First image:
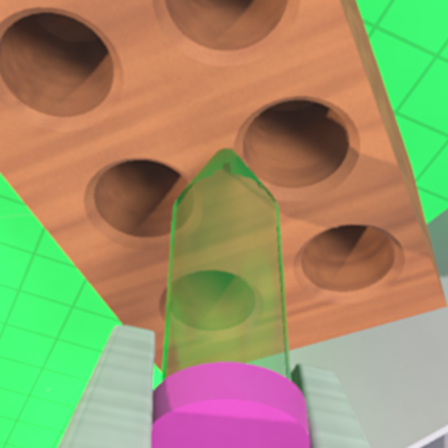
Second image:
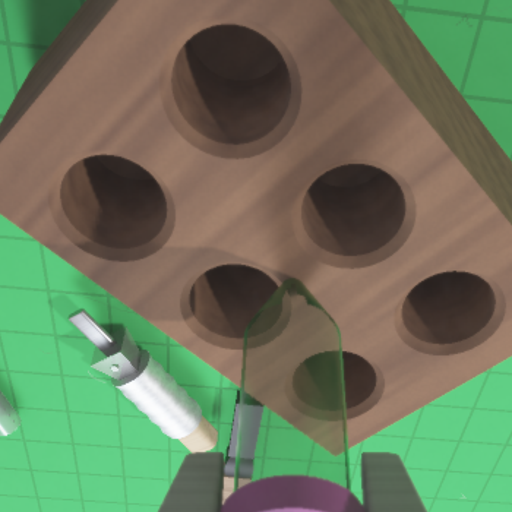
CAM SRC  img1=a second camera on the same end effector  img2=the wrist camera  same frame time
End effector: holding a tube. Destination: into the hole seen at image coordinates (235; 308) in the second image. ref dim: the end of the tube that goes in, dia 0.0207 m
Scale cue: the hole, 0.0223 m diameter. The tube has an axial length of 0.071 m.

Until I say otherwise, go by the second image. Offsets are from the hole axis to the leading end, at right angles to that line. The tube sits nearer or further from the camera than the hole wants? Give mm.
Nearer, 7.0 mm.
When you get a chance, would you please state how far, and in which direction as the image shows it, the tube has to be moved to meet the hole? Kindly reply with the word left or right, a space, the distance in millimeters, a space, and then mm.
left 12.9 mm
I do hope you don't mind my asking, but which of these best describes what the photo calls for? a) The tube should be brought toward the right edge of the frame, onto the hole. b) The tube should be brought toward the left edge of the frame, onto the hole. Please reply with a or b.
b
